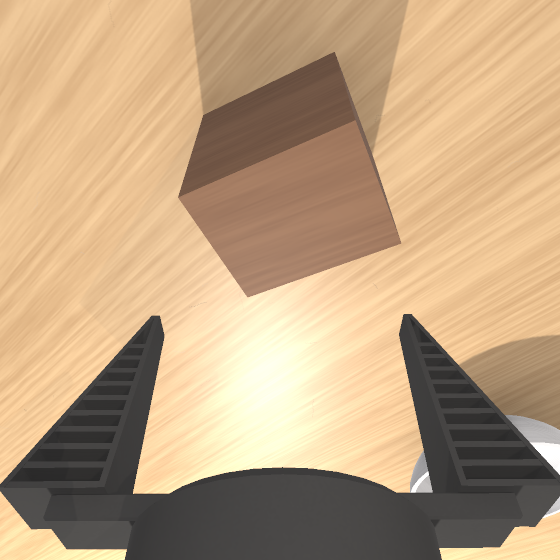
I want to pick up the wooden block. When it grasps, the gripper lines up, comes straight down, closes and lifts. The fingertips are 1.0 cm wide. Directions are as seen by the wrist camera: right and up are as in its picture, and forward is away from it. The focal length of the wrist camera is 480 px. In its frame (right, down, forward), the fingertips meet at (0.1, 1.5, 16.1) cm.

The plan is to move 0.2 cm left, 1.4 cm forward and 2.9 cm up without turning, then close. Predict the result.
It slips out as the fingers close.

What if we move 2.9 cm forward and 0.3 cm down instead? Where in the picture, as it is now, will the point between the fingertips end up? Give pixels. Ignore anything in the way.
(281, 326)

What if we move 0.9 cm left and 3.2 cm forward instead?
(259, 317)

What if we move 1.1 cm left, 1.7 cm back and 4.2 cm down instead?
(246, 470)
